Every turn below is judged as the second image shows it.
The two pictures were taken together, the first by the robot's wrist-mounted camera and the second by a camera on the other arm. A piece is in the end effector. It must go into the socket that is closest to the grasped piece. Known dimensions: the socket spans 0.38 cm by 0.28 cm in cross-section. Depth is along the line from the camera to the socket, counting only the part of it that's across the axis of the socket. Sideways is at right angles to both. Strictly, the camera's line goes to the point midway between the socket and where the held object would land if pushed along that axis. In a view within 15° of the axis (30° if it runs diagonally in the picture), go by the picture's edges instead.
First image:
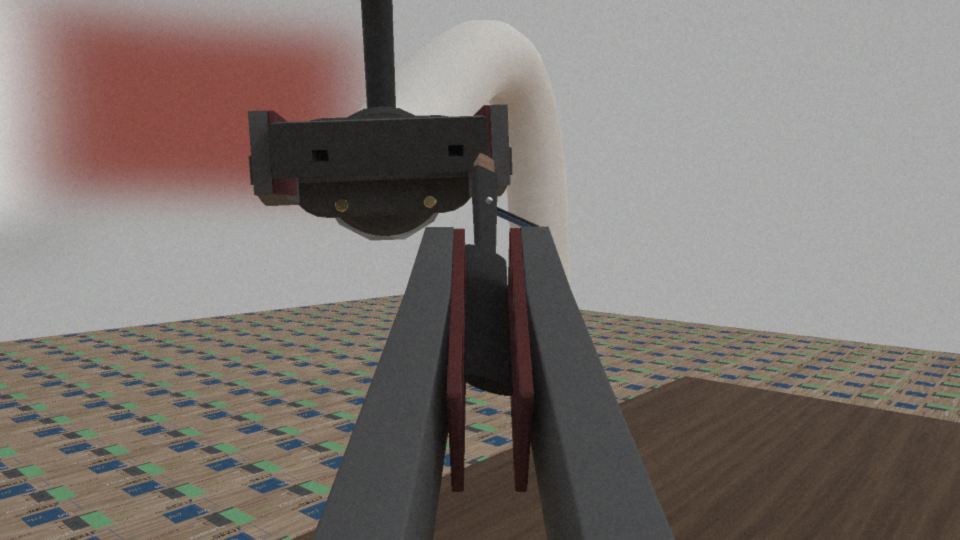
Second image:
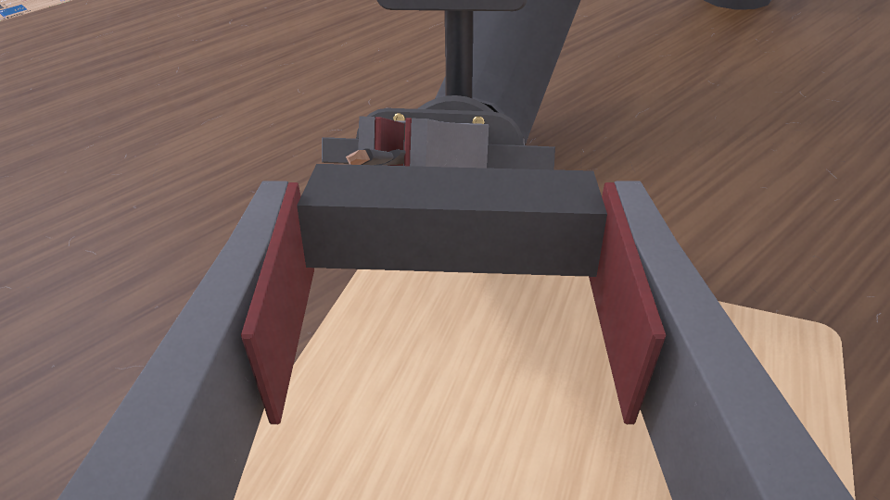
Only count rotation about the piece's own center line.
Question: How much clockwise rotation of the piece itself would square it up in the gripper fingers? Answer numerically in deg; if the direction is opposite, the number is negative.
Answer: +29
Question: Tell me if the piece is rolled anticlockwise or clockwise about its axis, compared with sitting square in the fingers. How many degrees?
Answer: anticlockwise, 29°
